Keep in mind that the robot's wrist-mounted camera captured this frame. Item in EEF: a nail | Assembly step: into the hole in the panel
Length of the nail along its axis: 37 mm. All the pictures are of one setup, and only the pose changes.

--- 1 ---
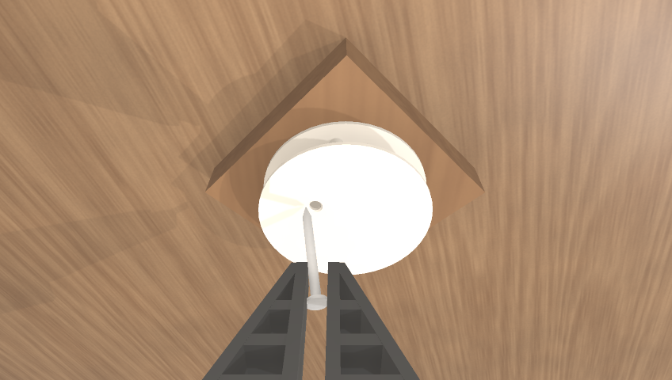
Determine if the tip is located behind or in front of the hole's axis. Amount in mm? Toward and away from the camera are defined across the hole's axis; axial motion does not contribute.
In front, 0.1 mm

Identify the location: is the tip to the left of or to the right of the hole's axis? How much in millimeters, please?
Left, 3.1 mm

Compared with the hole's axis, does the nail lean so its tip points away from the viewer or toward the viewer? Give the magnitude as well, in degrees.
Toward, 5°
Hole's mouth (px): (315, 206)
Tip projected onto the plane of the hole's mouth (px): (306, 205)
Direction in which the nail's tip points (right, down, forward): [-0.13, -0.69, 0.71]

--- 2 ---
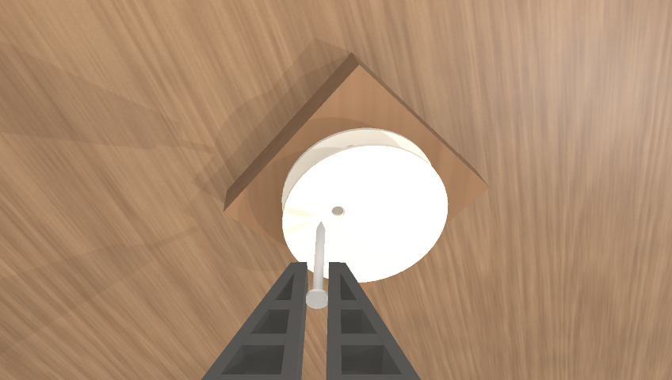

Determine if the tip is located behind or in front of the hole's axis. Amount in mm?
Behind, 0.9 mm

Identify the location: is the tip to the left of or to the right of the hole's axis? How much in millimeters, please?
Left, 6.2 mm

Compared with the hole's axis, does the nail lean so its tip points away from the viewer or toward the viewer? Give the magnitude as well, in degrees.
Away, 2°
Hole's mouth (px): (337, 212)
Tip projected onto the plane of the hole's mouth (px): (320, 217)
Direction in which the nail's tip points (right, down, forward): [0.00, -0.51, 0.86]
